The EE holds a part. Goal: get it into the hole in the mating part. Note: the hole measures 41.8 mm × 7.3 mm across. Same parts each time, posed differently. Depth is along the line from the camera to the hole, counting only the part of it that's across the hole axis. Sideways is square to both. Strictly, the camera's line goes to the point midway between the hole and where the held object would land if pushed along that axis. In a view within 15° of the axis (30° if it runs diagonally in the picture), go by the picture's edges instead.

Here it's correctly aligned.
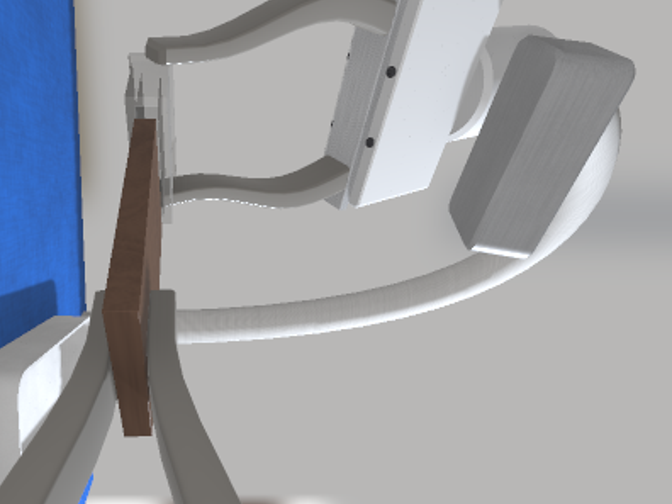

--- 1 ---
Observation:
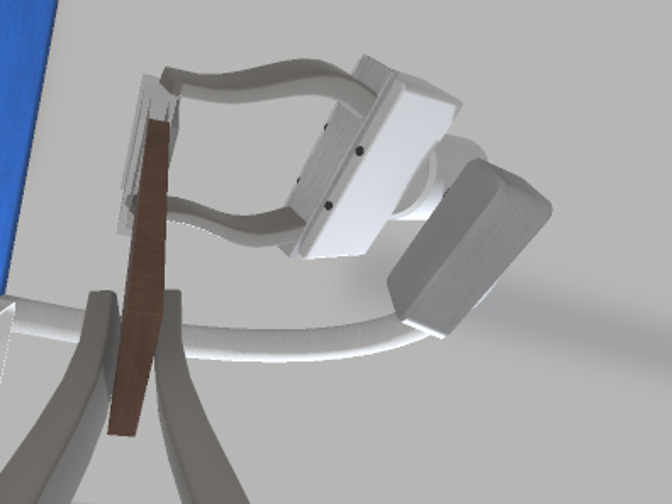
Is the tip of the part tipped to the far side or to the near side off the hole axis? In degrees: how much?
0.8° to the near side

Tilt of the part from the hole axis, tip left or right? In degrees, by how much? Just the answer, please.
0.1° right

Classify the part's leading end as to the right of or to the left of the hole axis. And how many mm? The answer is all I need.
1.3 mm right

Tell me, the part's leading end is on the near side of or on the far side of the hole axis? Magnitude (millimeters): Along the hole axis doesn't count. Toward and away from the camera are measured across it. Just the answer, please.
9.6 mm to the near side

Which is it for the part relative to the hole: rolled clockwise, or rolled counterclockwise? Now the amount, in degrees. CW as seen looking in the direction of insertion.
3.7° counterclockwise
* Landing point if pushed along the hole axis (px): (151, 162)
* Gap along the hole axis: 12.7 mm

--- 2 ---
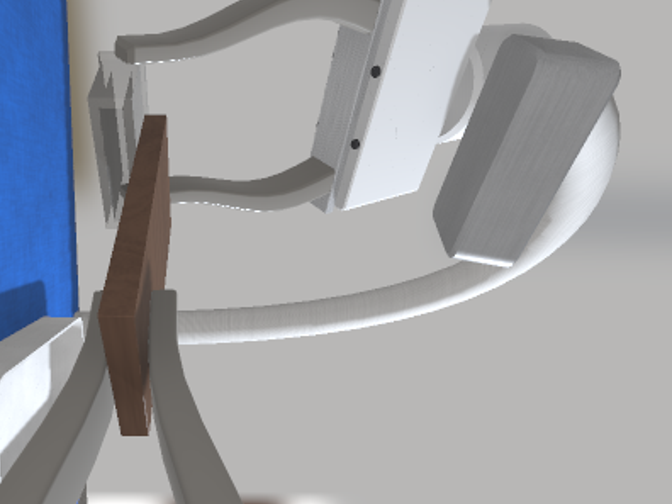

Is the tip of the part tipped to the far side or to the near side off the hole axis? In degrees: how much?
1.6° to the near side

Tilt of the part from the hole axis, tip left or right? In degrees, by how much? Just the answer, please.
2.0° right

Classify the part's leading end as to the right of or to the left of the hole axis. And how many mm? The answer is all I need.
14.1 mm right

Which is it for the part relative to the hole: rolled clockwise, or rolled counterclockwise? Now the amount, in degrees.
0.0°
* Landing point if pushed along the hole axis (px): (159, 170)
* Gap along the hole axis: 2.5 mm

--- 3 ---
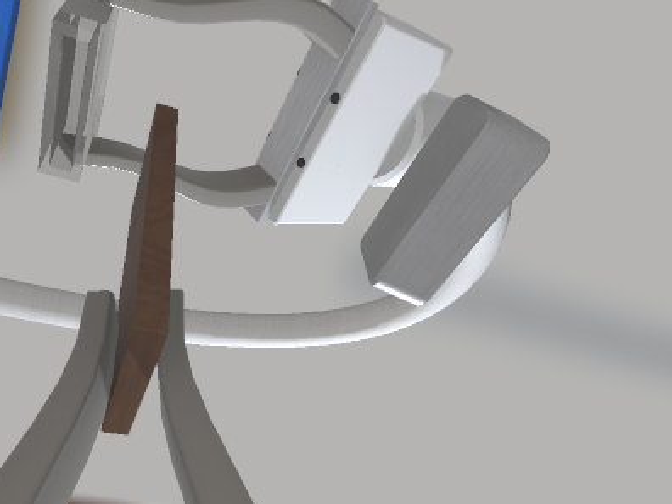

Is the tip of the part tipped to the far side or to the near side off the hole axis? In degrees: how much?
5.2° to the near side

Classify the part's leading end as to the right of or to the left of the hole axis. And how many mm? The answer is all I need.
30.2 mm right

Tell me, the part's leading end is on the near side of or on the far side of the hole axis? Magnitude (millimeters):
7.3 mm to the far side

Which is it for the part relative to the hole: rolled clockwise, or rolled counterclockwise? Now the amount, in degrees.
0.6° counterclockwise
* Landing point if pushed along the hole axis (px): (153, 160)
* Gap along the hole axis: 2.0 mm

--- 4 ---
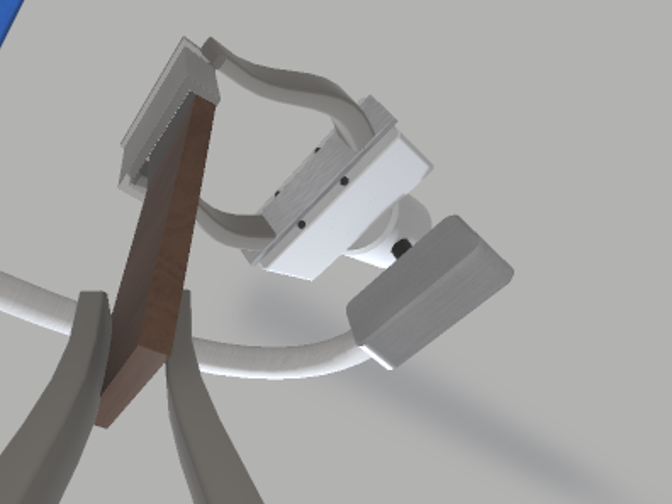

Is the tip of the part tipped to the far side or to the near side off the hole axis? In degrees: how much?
10.7° to the near side

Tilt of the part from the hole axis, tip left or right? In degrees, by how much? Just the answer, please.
8.6° right

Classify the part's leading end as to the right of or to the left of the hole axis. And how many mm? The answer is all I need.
4.2 mm right

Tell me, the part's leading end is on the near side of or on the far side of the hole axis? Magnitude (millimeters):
5.3 mm to the near side

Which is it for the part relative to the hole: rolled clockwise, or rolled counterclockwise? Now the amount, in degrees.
7.9° counterclockwise
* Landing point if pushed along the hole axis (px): (178, 132)
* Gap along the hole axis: 15.7 mm

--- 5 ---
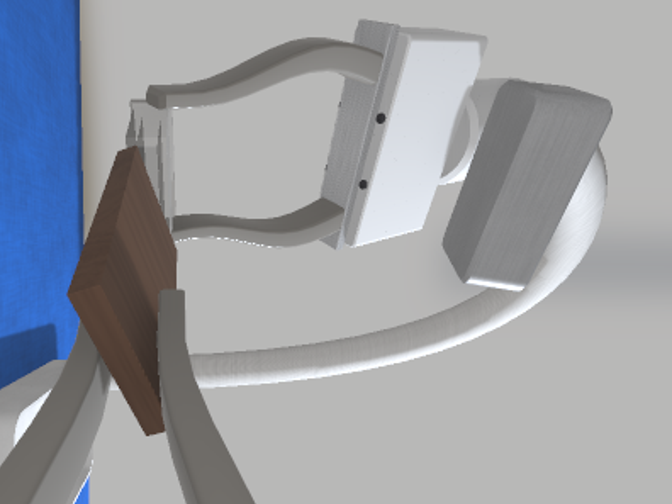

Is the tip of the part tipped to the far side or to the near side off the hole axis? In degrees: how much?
2.6° to the far side

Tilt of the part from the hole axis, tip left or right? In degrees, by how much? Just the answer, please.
0.5° right

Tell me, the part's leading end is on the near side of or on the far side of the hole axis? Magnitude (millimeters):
2.4 mm to the near side

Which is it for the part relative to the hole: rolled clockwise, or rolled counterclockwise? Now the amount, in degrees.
17.5° counterclockwise
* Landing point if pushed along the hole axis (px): (150, 197)
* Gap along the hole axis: 5.5 mm

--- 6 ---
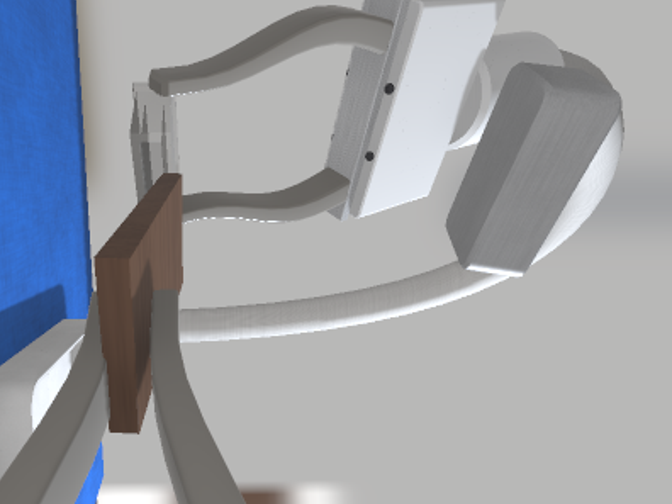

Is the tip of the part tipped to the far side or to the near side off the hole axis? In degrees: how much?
18.1° to the far side

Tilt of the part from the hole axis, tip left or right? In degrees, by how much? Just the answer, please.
7.6° right

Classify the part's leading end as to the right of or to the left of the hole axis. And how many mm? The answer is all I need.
7.2 mm right

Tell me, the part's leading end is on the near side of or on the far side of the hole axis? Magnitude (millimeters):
7.2 mm to the far side

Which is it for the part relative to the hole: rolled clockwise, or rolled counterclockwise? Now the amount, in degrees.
1.0° clockwise
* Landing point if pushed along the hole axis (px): (173, 213)
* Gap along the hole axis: 11.7 mm

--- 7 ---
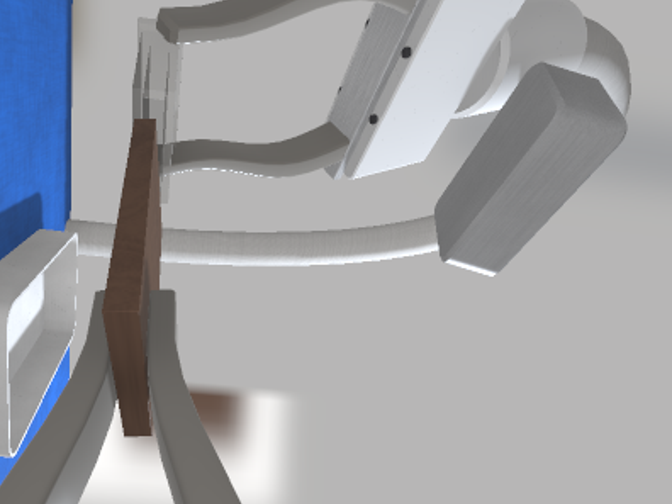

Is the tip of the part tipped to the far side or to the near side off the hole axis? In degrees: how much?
12.6° to the far side

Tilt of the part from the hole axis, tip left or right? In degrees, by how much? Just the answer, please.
0.5° left

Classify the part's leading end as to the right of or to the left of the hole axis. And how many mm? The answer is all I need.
0.0 mm

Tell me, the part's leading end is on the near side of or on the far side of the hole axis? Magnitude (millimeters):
0.1 mm to the near side

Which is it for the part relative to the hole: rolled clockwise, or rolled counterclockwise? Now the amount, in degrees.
5.4° counterclockwise
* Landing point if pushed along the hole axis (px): (152, 152)
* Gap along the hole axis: 14.2 mm
